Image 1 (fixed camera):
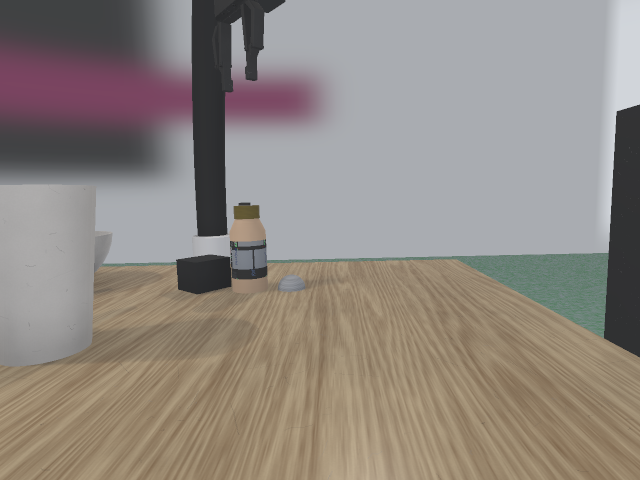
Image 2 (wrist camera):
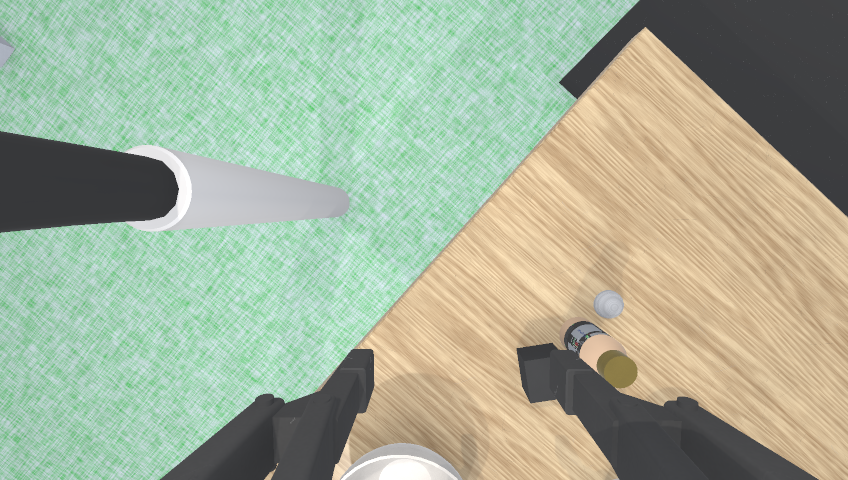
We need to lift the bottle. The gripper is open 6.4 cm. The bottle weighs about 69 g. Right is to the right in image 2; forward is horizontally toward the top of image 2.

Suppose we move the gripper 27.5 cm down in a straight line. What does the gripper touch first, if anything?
The table
